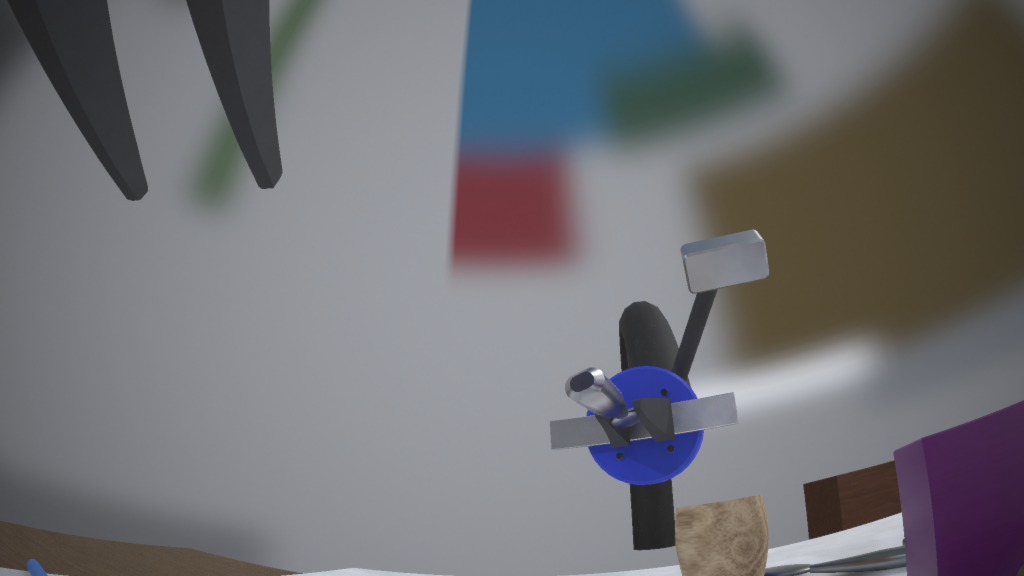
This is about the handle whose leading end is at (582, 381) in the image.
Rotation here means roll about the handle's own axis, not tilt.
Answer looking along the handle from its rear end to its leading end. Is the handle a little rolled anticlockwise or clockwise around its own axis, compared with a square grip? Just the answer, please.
clockwise
